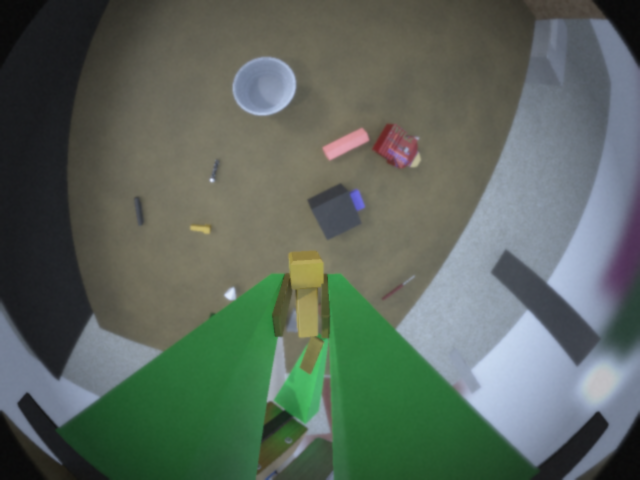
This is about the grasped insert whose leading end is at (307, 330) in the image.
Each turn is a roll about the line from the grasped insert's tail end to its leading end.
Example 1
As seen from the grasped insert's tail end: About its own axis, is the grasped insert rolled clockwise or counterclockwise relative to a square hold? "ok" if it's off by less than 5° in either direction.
Counterclockwise

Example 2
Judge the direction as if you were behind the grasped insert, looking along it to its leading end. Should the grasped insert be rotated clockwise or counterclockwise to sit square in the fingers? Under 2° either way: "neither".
Clockwise
